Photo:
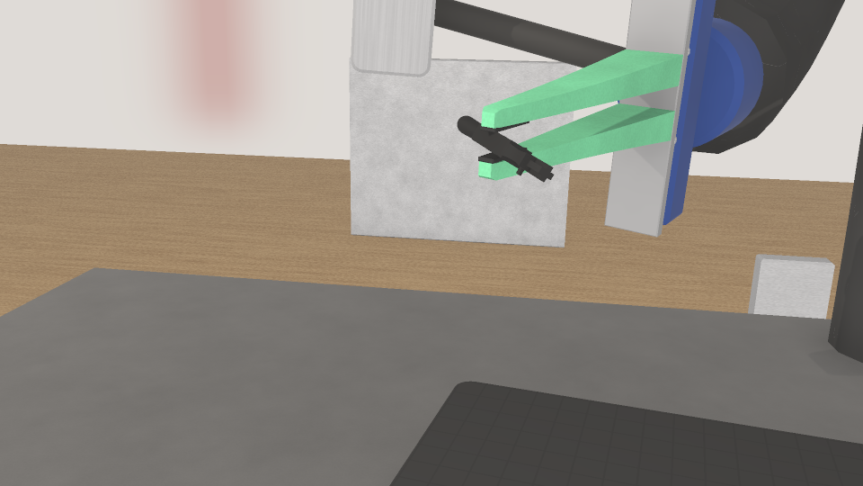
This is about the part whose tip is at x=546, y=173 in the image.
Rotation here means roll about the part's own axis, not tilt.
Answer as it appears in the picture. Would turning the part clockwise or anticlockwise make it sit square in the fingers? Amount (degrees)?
30.0° anticlockwise
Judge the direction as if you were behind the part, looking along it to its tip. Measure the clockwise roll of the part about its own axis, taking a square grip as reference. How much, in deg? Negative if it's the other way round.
-30.0
